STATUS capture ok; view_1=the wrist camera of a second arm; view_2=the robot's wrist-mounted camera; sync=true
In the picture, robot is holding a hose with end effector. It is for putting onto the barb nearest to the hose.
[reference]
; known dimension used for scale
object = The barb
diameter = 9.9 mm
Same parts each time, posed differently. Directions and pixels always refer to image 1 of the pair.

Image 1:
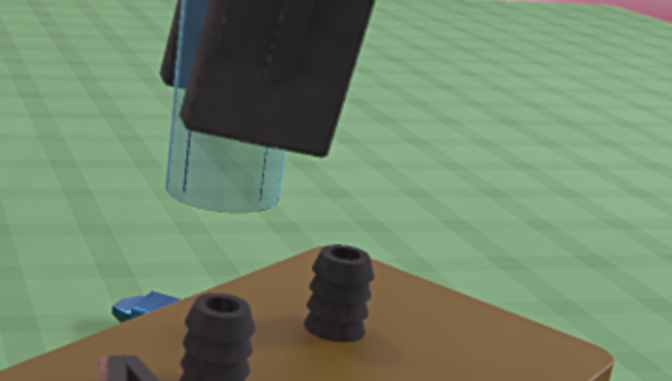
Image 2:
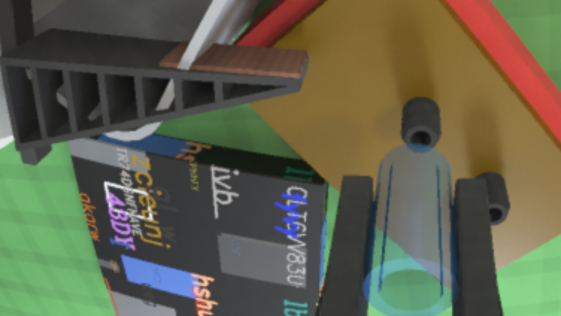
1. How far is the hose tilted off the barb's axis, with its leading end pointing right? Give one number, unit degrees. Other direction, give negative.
0.0
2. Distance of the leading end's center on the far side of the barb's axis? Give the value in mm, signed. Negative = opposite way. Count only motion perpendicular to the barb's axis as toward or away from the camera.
-1.7
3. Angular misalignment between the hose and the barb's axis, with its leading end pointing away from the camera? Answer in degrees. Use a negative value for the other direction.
0.0
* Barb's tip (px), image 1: (222,304)

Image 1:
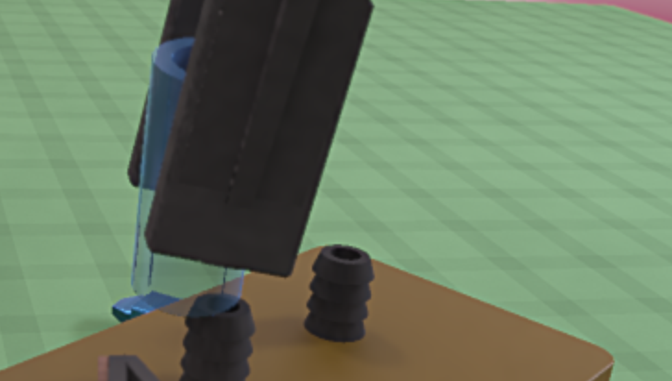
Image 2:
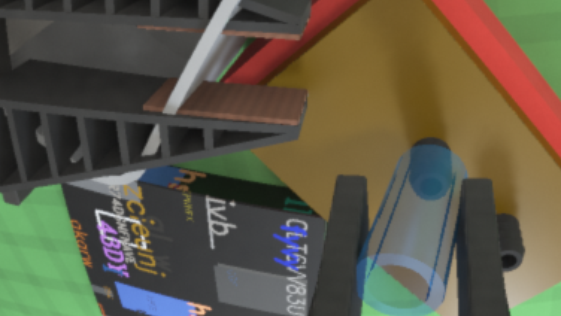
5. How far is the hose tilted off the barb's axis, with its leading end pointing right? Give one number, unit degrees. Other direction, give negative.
-1.1
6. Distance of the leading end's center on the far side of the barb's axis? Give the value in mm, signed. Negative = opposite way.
-1.2
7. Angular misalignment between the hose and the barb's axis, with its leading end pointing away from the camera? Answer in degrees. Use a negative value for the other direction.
9.8
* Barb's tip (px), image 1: (222,304)

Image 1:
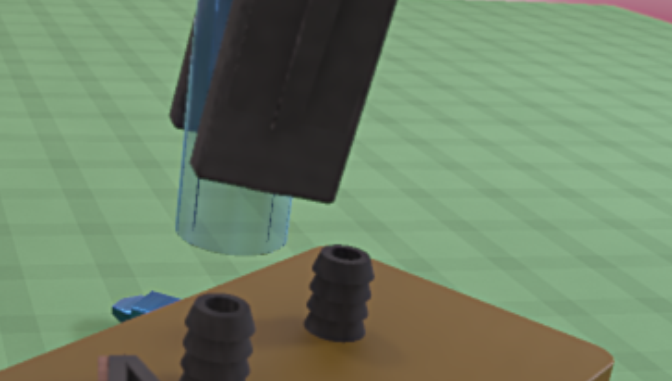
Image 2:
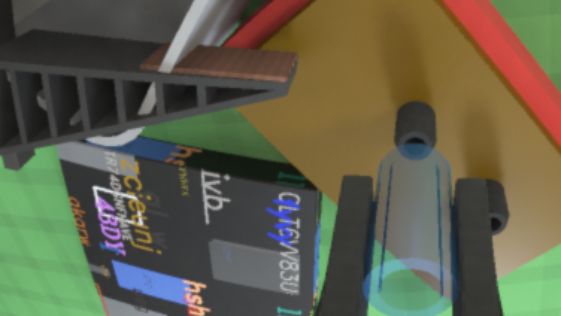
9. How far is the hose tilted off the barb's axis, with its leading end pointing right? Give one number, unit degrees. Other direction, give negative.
0.0
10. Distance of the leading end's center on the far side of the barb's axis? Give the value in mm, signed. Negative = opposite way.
0.0
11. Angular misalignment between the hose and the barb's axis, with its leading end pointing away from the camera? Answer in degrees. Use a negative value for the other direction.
0.0
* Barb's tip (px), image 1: (222,304)

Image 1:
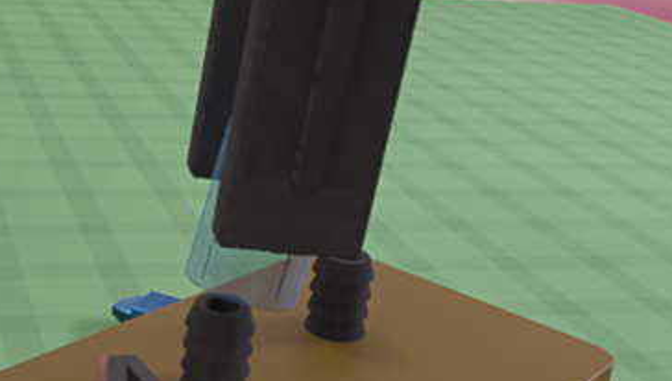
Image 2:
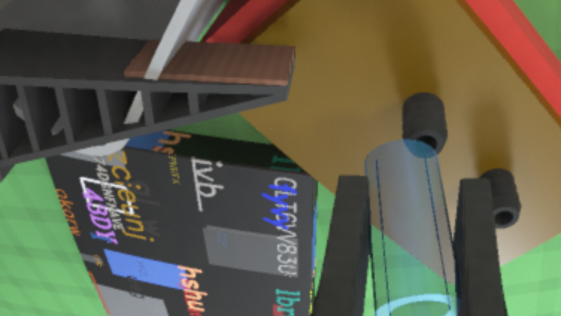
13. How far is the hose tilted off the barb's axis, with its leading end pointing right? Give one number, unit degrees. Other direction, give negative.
-10.2
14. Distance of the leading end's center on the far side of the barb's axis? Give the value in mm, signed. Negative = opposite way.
-4.9
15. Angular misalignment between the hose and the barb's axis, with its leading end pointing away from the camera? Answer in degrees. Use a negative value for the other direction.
-7.9
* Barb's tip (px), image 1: (222,304)

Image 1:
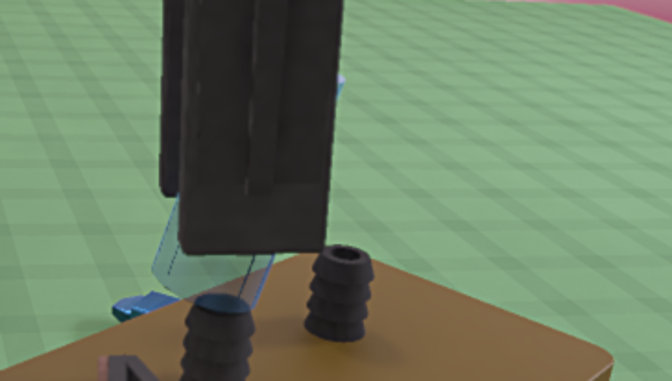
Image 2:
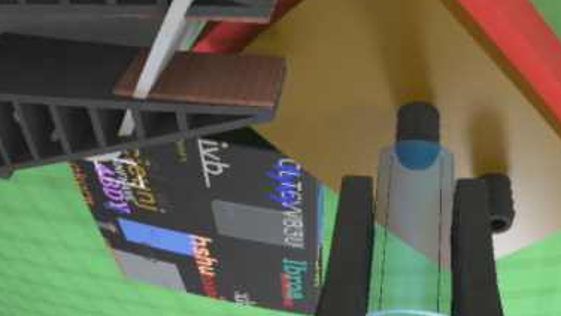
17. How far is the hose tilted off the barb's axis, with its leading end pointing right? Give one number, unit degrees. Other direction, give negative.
-13.6
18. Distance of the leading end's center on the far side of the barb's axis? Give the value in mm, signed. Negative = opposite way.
-0.7
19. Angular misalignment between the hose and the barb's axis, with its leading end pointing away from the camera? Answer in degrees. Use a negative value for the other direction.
-2.4
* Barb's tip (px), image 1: (222,304)
